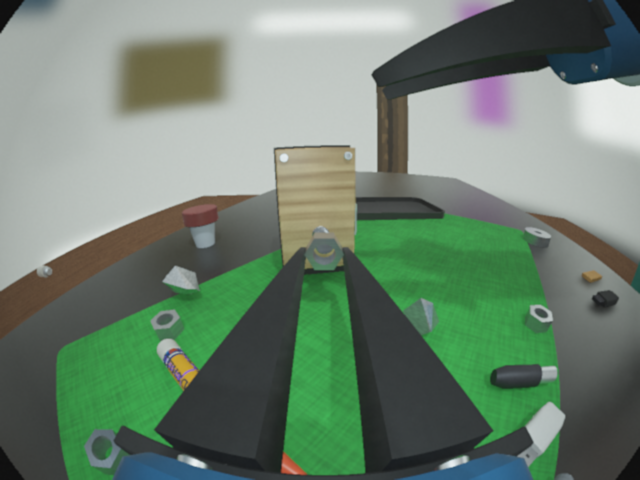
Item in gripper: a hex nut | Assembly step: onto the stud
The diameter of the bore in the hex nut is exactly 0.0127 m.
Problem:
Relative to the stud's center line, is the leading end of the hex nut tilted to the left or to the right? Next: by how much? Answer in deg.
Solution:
7.8° right
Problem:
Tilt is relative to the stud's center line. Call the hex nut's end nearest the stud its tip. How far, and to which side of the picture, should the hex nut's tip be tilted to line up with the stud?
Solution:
7.8° to the left
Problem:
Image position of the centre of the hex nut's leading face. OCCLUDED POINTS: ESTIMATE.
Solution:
(324, 247)
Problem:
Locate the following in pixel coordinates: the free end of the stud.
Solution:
(325, 245)
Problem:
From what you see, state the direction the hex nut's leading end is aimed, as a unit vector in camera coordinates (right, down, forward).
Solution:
[0.02, -0.36, 0.93]
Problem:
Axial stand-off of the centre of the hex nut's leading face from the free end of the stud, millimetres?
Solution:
2.8 mm
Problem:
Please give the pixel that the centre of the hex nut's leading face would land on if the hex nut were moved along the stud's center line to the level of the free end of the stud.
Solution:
(323, 245)
